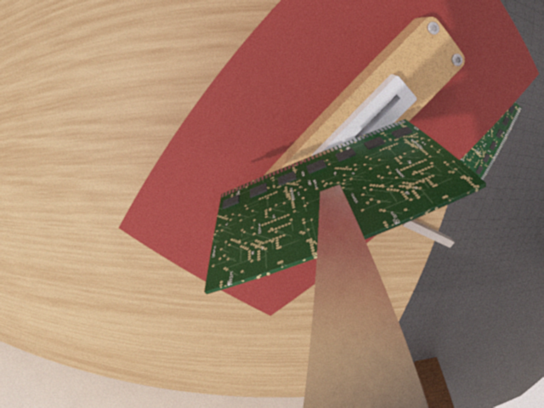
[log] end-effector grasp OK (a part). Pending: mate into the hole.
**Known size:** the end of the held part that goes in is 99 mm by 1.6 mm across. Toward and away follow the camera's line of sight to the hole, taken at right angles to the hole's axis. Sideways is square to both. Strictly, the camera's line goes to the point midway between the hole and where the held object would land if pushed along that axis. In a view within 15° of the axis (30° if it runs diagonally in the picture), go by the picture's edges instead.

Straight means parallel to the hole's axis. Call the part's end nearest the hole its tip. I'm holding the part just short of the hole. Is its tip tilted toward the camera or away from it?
Toward the camera.
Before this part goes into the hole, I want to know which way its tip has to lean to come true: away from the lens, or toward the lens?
Away from the lens
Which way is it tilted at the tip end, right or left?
left
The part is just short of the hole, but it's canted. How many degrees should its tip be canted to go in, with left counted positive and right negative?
-2°
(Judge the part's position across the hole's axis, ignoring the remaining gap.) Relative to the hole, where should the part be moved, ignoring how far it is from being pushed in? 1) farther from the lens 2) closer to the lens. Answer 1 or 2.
1
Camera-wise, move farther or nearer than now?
Farther
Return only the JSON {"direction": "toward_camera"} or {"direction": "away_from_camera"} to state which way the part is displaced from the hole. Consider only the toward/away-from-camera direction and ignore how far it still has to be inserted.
{"direction": "toward_camera"}
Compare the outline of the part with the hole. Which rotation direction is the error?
Clockwise
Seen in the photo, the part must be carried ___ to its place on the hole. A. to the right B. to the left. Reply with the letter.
A
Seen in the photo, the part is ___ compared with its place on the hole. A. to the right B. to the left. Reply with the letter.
B
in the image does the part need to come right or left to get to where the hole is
right
